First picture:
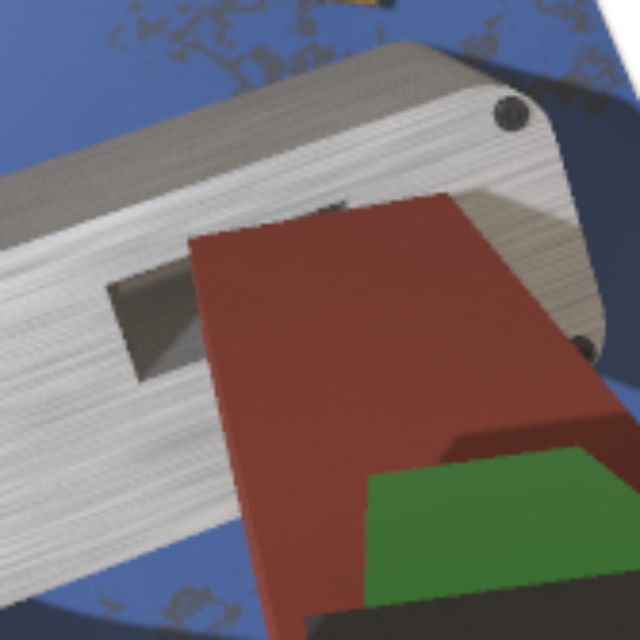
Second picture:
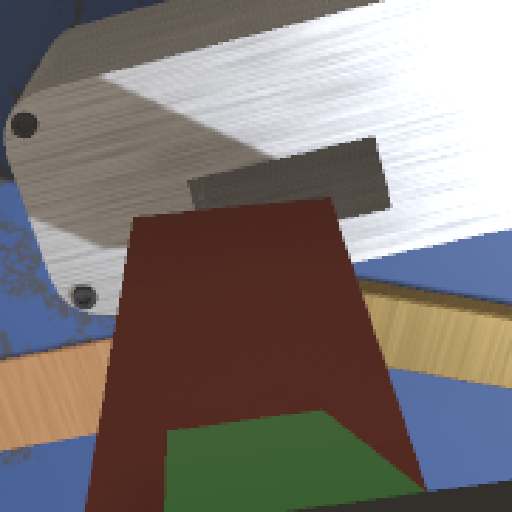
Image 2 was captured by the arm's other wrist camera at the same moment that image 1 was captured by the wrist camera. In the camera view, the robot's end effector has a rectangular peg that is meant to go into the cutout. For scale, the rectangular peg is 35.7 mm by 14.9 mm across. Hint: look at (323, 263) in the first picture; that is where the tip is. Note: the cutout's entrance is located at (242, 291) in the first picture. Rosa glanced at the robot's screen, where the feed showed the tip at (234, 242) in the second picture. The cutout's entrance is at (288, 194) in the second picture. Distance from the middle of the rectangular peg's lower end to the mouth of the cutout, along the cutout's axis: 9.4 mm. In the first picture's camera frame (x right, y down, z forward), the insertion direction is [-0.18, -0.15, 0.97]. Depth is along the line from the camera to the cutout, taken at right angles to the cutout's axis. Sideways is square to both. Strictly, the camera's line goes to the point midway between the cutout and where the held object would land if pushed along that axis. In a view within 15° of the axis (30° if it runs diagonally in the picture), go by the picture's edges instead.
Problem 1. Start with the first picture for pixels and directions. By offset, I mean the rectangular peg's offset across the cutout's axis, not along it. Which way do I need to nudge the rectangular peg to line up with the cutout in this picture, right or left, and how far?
Left, 12 mm
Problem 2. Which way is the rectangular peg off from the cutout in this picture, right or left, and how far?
Right, 12 mm
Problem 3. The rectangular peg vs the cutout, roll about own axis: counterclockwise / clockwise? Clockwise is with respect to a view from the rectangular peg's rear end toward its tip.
clockwise
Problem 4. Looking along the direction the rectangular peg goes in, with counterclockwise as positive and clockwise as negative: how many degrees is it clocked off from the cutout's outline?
-9.0°
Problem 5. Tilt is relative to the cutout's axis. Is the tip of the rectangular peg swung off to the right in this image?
Yes.
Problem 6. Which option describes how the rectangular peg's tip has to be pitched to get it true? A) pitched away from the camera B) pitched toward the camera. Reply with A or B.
A
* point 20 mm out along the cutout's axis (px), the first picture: (264, 336)
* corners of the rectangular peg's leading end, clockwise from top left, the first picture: (196, 241), (437, 198), (447, 284), (210, 328)
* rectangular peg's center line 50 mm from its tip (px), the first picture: (401, 425)
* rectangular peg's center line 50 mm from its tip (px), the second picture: (245, 375)
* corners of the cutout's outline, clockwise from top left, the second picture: (186, 180), (374, 135), (392, 208), (207, 250)
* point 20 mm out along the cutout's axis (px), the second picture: (293, 239)
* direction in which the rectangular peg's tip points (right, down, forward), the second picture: [0.07, -0.28, 0.96]
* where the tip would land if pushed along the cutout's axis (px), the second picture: (234, 221)
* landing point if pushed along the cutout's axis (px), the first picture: (311, 245)
